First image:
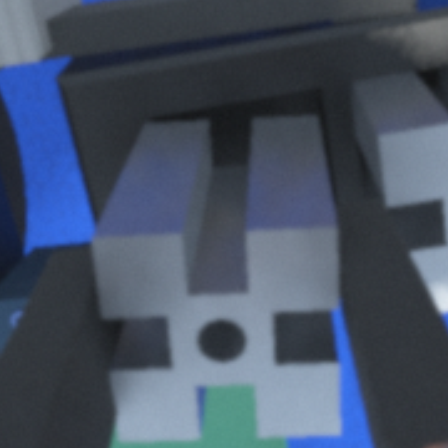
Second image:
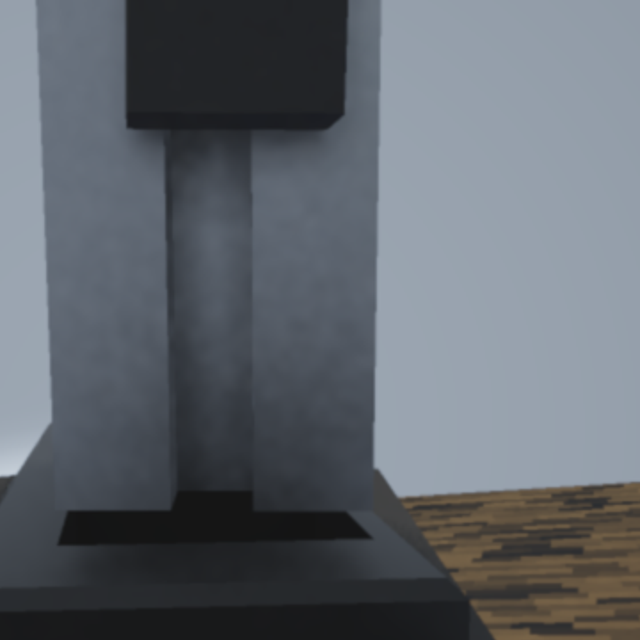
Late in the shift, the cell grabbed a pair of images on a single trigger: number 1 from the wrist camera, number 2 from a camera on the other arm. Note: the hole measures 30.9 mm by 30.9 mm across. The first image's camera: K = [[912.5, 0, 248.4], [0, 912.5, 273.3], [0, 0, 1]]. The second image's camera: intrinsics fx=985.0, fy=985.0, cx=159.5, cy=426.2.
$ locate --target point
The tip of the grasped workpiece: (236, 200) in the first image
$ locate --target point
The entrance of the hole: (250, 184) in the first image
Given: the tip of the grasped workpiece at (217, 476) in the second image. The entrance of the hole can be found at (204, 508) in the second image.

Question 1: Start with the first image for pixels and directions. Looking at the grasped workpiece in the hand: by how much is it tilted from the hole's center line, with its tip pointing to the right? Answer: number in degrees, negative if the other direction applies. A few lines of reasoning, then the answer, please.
Tip at (236, 200)
50 mm back along its center line: (222, 331)
If it were straight, that would be at (236, 331)
The difference has a component of 13.2 px to the left
At about 7.64 px/mm, that's 13.2 / 7.64 = 1.7 mm
Its back end leans asin(1.7 / 50) = 2° that way, so its tip points to the right
=> 2

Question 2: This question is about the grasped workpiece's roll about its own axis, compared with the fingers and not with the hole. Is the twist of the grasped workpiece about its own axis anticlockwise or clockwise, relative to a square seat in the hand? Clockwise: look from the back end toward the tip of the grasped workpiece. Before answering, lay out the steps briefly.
Across its tip, its midline runs from (153, 204) to (319, 197)
Square in the fingers, that would run from (154, 213) to (318, 188)
So it's rolled about 7° clockwise
=> Clockwise

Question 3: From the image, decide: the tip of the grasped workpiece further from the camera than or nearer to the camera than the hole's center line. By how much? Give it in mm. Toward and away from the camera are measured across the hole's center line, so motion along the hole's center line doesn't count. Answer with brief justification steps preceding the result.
The first image: tip at (236, 200), hole at (250, 184)
The second image: tip at (217, 476), hole at (204, 508)
Let g be the gap along the axis, d the offset away from the first image's camera, and s the offset to the right in the first image
s ≈ -2.6 mm
In the first image it looks 2.9 mm out along the axis: 0.32 g + 0.95 d + 0.02 s = 2.9
In the second image it looks 3.5 mm out along the axis: 0.98 g - 0.02 d + 0.21 s = 3.5
Solving: g = 4.2 mm, d = 1.7 mm
=> Further, 1.7 mm

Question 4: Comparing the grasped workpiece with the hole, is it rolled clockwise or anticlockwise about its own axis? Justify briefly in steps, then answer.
Across its tip, its midline runs from (153, 204) to (319, 197)
Matched to the hole, that would run from (155, 213) to (318, 187)
So it's rolled about 7° clockwise
=> Clockwise

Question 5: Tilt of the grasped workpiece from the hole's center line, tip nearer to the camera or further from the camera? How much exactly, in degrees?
0 degrees
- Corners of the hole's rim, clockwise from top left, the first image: (149, 117), (321, 87), (344, 246), (184, 273)
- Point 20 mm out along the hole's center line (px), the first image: (251, 223)
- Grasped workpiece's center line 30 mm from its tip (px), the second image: (214, 195)
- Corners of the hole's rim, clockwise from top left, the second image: (74, 485), (315, 480), (374, 539), (56, 546)
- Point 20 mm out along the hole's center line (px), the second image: (202, 330)
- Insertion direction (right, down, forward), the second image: [0.02, 0.99, 0.13]
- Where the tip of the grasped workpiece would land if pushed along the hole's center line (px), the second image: (217, 514)
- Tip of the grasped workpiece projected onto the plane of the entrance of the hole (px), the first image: (236, 193)
